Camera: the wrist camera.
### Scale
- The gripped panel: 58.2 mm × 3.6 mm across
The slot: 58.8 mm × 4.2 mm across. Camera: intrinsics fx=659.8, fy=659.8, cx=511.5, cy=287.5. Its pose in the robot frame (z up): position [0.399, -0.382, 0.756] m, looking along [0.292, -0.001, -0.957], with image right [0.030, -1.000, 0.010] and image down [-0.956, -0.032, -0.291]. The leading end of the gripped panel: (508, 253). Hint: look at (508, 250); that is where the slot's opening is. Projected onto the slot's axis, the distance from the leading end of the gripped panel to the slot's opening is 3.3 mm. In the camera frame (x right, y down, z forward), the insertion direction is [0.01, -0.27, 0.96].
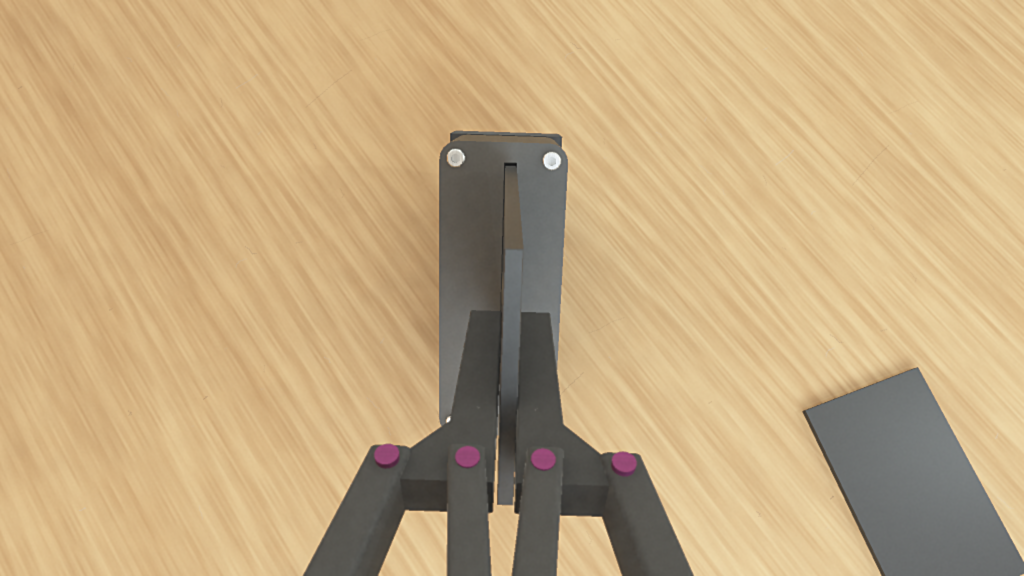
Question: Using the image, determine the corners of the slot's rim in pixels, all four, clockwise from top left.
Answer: (504, 162), (517, 162), (511, 332), (499, 331)

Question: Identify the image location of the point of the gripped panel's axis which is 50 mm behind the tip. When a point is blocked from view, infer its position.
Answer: (508, 308)

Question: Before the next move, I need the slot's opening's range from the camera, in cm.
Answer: 22.4 cm

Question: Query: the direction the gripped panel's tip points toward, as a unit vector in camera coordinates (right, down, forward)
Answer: [-0.01, -0.34, 0.94]

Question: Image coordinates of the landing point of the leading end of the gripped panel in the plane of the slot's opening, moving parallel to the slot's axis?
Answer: (508, 251)

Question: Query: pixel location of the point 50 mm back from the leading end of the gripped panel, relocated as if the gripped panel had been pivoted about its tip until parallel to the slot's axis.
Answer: (505, 295)

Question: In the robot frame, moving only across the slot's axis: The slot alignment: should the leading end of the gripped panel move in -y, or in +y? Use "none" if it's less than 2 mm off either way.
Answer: none

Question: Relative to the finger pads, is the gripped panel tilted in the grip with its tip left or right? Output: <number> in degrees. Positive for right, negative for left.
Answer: -1

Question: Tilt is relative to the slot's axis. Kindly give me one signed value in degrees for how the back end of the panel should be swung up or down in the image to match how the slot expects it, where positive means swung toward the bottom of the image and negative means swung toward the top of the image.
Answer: -4°

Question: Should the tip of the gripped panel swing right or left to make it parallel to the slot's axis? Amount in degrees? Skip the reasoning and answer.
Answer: Right, 1°

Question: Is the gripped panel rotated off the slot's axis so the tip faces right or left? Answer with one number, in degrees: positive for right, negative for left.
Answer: -1

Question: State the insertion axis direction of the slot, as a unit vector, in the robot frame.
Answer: [0.54, 0.00, -0.84]

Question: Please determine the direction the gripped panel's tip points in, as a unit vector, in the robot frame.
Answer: [0.60, 0.02, -0.80]

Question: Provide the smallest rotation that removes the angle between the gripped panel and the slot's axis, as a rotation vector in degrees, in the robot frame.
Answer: [-1, 4, -1]
